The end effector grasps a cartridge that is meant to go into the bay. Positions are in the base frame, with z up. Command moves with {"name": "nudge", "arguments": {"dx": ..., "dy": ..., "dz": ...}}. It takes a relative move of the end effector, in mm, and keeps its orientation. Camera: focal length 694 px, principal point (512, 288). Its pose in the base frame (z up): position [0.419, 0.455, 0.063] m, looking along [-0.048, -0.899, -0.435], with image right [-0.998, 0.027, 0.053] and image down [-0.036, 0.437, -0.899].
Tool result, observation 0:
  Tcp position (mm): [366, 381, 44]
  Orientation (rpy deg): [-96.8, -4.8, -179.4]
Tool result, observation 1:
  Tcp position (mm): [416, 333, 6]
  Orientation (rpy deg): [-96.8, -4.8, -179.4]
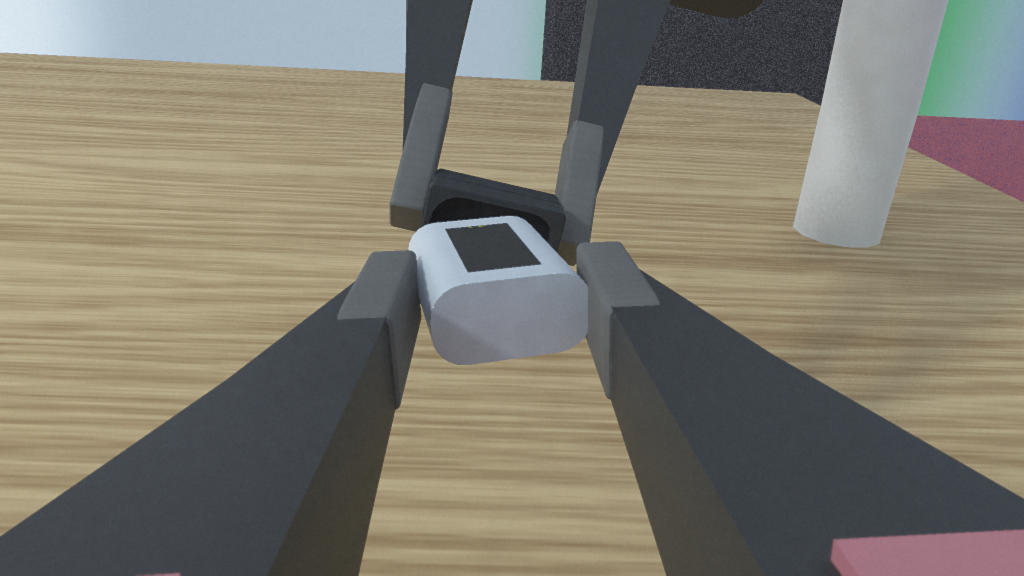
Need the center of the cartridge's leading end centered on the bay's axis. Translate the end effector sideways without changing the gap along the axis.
{"name": "nudge", "arguments": {"dx": -4, "dy": 0, "dz": -1}}
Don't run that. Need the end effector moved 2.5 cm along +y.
{"name": "nudge", "arguments": {"dx": 0, "dy": 25, "dz": 0}}
